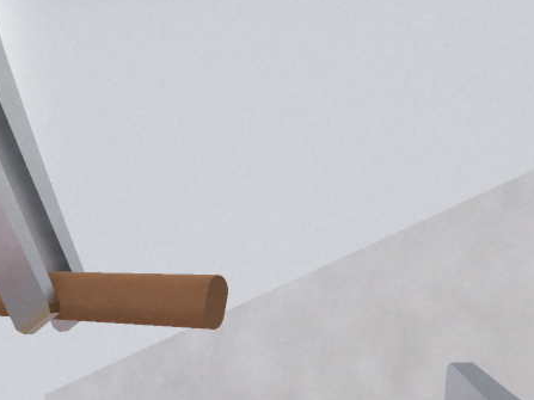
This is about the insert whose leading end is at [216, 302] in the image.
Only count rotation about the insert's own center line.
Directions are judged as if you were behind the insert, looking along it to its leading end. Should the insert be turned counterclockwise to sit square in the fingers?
no
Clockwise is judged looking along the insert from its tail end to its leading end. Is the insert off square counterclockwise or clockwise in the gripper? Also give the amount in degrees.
16° counterclockwise
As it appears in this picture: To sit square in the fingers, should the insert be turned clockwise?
no
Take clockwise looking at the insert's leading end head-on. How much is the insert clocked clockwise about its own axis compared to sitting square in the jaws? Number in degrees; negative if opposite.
16
